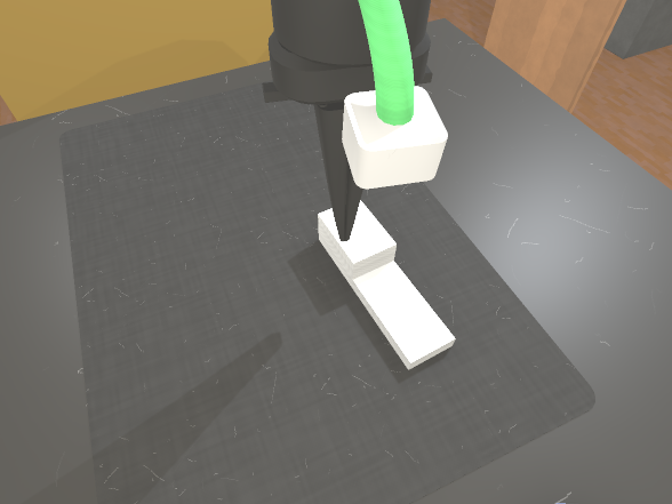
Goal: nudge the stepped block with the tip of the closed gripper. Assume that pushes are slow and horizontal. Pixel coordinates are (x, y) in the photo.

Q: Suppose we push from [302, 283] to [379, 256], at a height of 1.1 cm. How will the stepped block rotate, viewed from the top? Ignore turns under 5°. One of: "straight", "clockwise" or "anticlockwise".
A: clockwise
